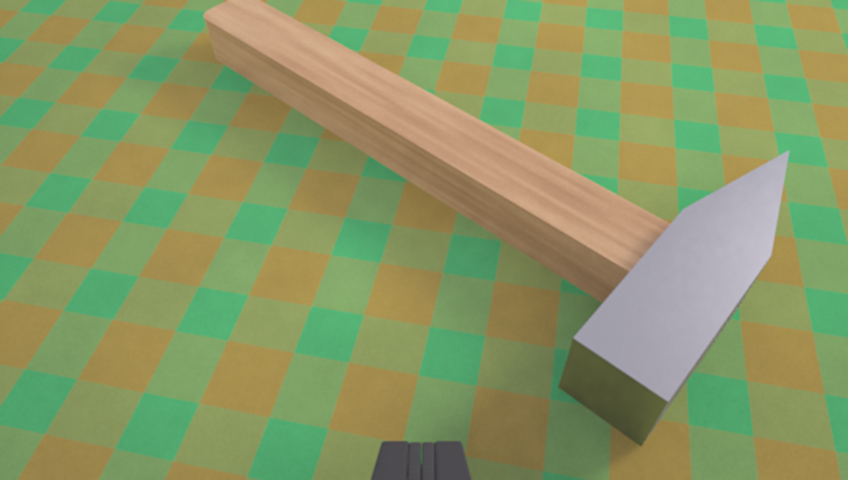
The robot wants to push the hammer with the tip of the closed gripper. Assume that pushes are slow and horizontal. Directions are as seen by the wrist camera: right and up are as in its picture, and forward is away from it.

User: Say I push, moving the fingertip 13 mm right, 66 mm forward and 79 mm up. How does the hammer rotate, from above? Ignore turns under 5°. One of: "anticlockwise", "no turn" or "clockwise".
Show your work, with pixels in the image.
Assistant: The push goes from [421, 470] to [466, 117].
In the image, it goes mostly up.
The center of mass is at [643, 270]. Projected to the push's height, it's at [642, 274].
The push's line passes left of the center of mass.
Pushing up, left of the center of mass, turns it clockwise.
Answer: clockwise

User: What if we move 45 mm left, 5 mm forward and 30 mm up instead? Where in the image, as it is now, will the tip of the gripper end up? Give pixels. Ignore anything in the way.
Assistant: [192, 311]

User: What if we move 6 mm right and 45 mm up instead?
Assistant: [455, 233]

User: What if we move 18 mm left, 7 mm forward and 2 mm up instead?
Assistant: [332, 448]
